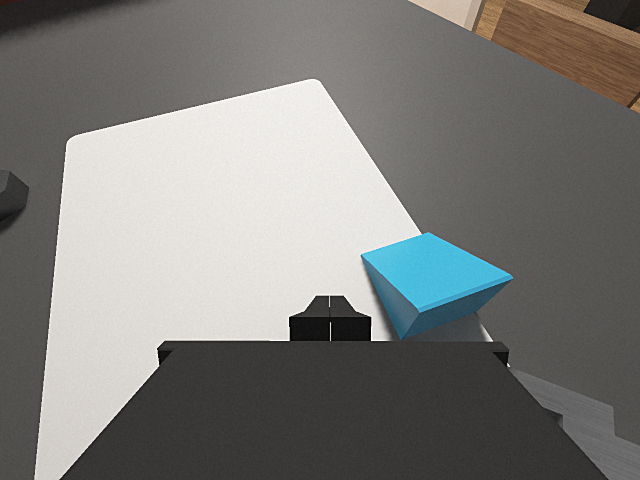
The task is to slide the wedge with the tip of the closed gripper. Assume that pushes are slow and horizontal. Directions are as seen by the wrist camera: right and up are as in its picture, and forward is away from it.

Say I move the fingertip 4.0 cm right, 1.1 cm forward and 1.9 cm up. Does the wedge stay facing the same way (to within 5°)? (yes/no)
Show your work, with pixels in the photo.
The push goes from (329, 311) to (405, 271).
In the photo, it goes mostly right.
The center of mass is at (428, 283).
The push's line passes above the center of mass.
Pushing right, above the center of mass, turns it clockwise.
Answer: no
